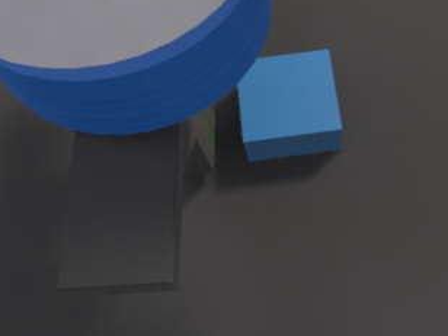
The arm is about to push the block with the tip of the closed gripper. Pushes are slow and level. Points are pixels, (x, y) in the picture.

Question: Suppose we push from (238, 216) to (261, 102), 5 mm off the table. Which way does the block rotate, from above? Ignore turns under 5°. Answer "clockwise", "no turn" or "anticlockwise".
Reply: clockwise
